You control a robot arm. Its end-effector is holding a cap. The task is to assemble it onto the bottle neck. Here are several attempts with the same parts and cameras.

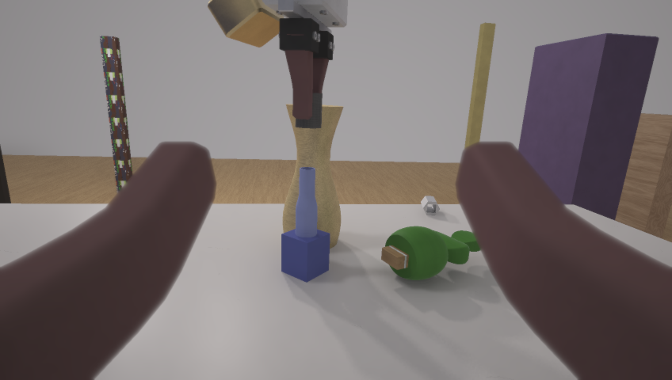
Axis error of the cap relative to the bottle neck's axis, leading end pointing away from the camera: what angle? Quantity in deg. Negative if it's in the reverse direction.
0
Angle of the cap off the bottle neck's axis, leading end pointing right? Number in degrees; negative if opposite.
0
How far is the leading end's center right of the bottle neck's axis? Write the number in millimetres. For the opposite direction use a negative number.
0.0
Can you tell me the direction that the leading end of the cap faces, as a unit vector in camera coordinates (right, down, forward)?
[-0.04, 0.97, 0.25]

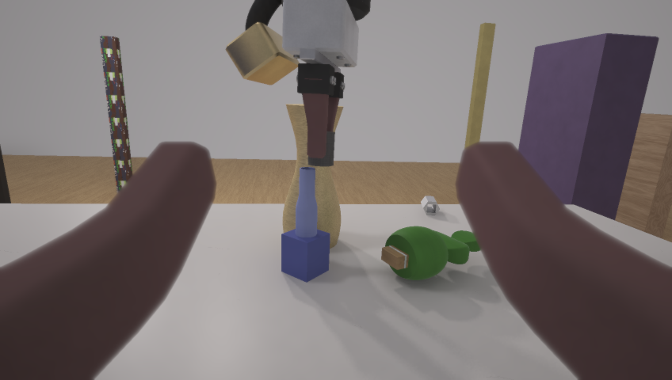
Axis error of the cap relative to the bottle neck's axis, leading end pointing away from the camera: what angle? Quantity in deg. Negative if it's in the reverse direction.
-3
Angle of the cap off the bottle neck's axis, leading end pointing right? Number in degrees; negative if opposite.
-1
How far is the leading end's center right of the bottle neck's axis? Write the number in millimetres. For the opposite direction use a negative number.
9.1
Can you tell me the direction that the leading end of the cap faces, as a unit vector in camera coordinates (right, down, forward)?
[-0.05, 0.98, 0.21]

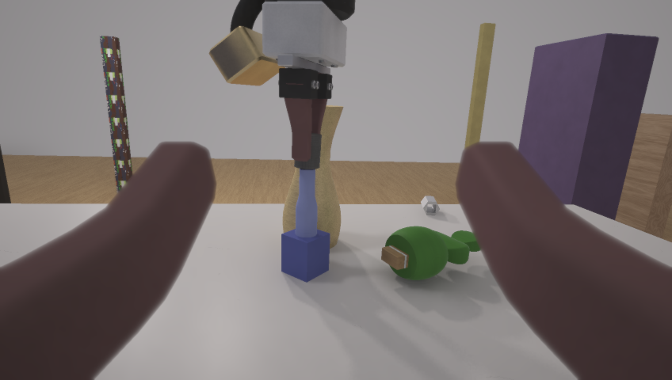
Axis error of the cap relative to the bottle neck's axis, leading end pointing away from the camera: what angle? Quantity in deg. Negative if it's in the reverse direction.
0
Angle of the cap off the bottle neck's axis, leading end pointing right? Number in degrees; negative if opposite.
-2
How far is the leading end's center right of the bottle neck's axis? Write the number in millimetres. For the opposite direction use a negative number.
-0.4
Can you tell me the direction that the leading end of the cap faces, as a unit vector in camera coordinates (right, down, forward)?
[-0.07, 0.96, 0.25]
